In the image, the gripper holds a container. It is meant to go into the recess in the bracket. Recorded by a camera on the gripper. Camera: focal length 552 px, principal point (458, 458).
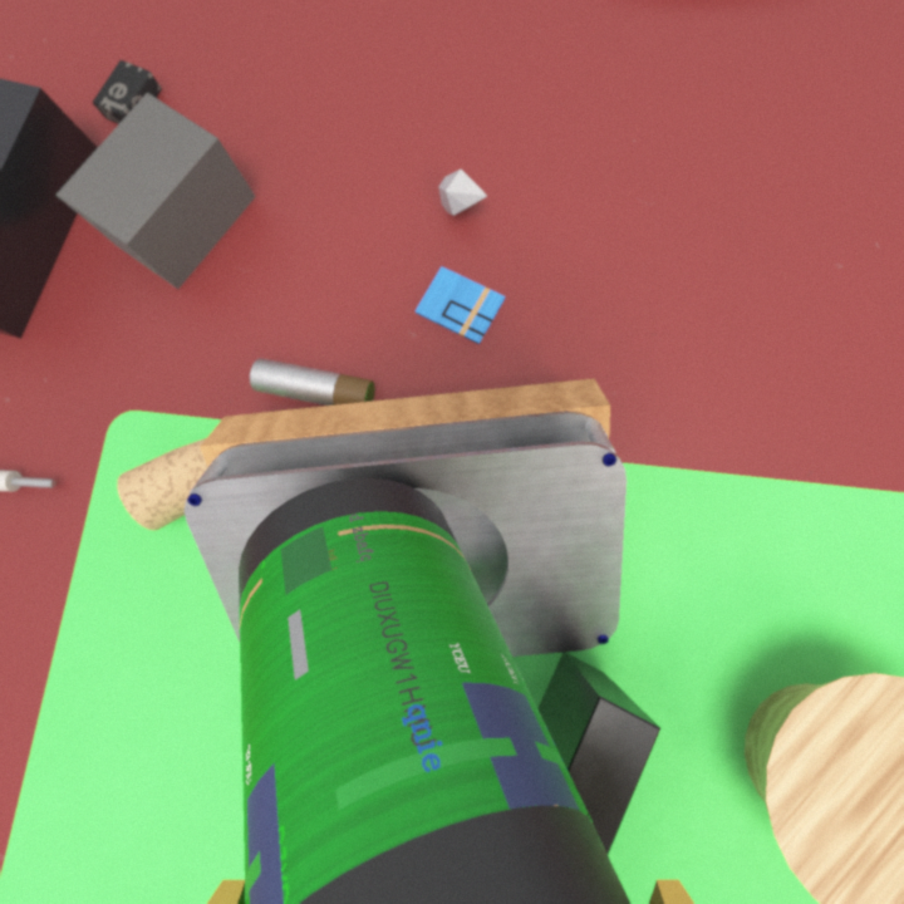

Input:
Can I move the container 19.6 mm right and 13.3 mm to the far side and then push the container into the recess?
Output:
No. Swing the container's tail end 19° left, pivoting on its leading end. Then make that move, and slide it straight in.
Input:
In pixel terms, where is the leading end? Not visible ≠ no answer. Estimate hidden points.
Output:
(349, 558)
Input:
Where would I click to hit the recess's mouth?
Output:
(415, 566)
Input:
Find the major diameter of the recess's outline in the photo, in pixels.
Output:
187 px
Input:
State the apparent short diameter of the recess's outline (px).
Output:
144 px
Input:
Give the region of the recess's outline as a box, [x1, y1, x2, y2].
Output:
[321, 488, 508, 632]
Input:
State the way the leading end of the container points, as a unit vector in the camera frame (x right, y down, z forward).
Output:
[-0.32, -0.55, 0.77]
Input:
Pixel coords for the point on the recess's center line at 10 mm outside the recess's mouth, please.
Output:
(413, 588)
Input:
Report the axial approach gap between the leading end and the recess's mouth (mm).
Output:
15.8 mm
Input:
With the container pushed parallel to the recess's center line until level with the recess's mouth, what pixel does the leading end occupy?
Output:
(358, 525)
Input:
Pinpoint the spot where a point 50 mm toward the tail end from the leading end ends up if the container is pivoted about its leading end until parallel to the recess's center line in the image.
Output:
(310, 720)
